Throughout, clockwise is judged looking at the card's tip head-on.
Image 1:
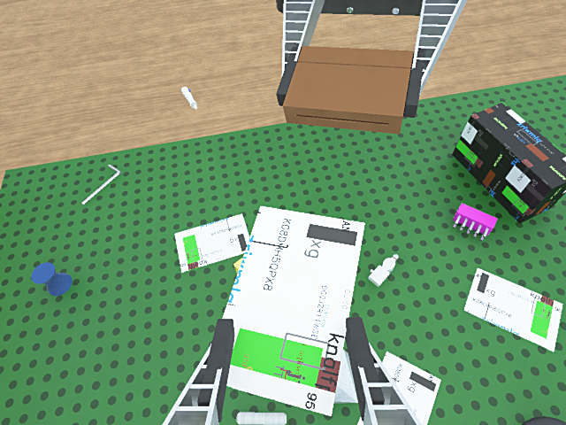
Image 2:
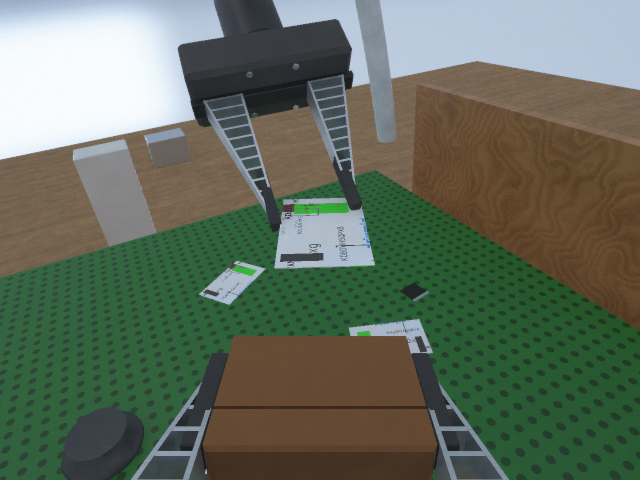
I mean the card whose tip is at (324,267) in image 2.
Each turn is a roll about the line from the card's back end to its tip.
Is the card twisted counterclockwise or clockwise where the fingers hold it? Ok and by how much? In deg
Clockwise, 6°
